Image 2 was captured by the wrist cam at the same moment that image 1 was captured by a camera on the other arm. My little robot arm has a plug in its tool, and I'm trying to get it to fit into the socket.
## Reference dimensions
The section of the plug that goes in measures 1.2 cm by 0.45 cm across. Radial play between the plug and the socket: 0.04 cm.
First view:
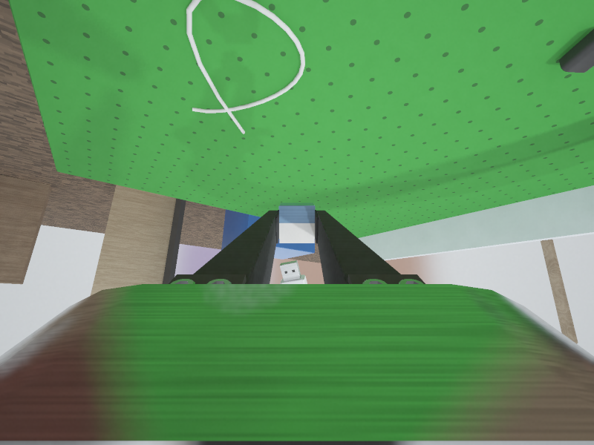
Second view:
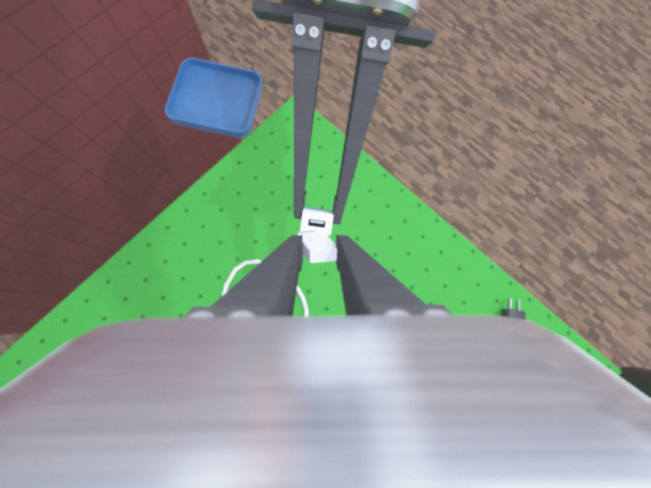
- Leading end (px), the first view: (288, 262)
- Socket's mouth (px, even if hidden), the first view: (296, 240)
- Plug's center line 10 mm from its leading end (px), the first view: (291, 276)
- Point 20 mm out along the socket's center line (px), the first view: (296, 269)
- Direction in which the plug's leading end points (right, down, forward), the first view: [-0.24, -0.95, -0.19]
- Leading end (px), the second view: (307, 233)
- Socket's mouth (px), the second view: (316, 223)
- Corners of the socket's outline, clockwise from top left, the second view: (308, 218), (325, 221), (324, 228), (307, 225)
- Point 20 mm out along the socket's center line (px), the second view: (316, 229)
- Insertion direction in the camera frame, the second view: [-0.02, -0.27, 0.96]
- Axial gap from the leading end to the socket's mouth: 17.1 mm
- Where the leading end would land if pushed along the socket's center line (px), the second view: (308, 228)
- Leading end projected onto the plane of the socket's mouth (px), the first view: (288, 238)
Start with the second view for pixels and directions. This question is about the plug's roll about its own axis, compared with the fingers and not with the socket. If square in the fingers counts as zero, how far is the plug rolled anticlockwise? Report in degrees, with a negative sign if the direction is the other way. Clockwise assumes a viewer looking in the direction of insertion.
0
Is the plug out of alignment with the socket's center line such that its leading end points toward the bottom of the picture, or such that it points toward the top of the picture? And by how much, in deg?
2° up
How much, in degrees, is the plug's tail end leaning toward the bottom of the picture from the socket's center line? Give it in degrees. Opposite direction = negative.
2
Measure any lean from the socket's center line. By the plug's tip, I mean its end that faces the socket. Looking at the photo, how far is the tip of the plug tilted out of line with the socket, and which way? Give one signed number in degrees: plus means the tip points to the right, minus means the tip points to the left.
-14°
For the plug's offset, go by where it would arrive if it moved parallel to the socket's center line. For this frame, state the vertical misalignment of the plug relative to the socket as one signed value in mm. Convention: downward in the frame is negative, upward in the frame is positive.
-3.6 mm
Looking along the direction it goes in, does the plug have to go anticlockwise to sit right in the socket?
No
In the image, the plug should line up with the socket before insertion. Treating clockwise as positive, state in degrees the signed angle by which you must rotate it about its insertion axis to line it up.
+8°
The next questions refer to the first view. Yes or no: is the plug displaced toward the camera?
No
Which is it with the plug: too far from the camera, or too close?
Too far from the camera, 4.6 mm.
